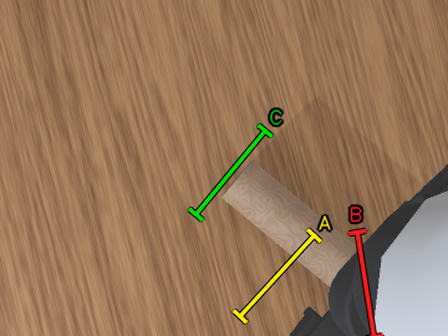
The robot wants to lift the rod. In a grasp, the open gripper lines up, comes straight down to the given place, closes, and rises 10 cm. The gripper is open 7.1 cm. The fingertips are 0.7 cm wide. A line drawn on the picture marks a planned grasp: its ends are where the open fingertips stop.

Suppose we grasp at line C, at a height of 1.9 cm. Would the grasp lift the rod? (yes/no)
no
